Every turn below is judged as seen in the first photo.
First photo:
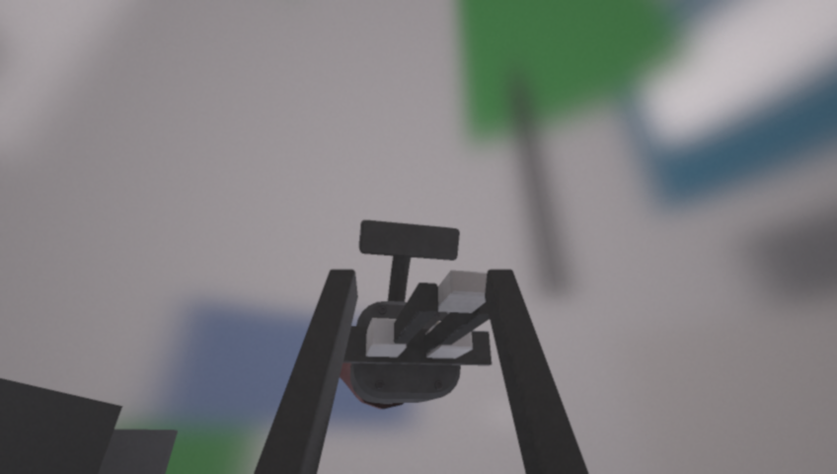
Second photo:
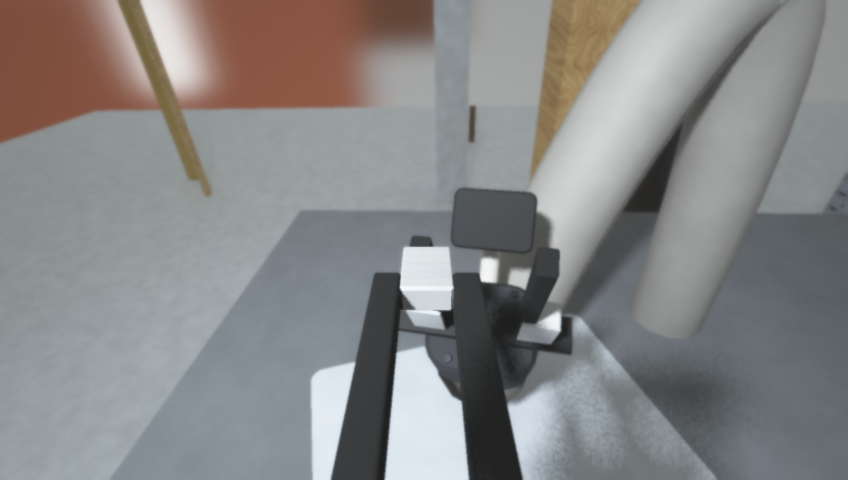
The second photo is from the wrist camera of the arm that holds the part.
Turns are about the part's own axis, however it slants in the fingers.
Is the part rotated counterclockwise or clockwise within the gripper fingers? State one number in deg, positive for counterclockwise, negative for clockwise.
0
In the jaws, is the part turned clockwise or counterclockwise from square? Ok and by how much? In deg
0°
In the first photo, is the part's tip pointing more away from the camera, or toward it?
Toward
